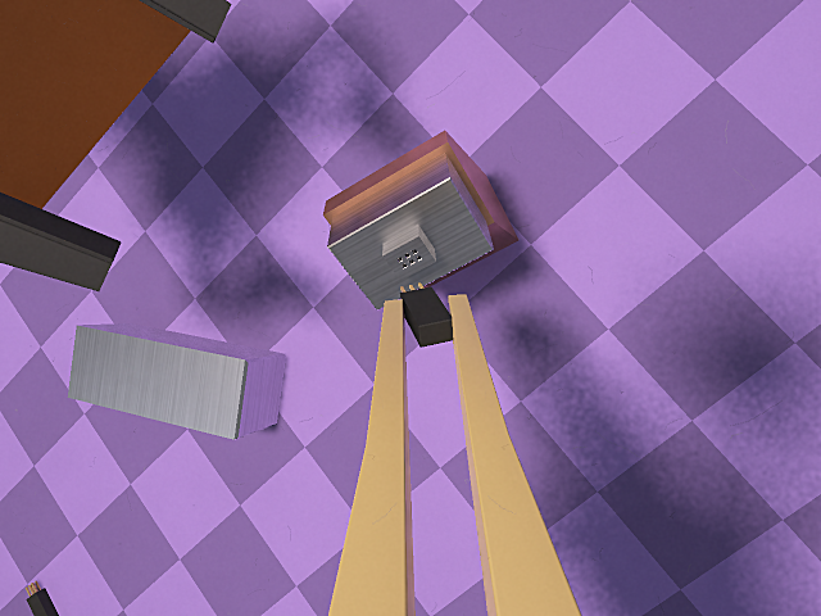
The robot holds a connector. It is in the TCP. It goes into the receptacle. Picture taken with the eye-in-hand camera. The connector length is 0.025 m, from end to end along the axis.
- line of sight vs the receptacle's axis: 30 degrees
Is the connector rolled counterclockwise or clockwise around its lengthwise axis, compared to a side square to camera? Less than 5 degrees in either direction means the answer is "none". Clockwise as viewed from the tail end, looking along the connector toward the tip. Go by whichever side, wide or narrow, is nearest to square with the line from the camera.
clockwise
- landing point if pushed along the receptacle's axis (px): (409, 258)
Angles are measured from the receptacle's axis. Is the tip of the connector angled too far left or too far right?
Too far left
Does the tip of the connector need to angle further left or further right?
Further right
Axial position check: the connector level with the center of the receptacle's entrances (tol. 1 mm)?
no
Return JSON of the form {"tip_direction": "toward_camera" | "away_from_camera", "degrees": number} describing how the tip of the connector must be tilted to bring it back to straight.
{"tip_direction": "toward_camera", "degrees": 7}
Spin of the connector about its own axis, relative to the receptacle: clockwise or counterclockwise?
clockwise
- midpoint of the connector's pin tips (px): (411, 290)
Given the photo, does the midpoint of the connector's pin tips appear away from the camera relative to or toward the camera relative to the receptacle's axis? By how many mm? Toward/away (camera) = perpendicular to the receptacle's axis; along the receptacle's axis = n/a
0.0 mm
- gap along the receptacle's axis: 17.2 mm
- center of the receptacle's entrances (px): (409, 259)
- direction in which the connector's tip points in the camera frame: [-0.24, -0.43, 0.87]
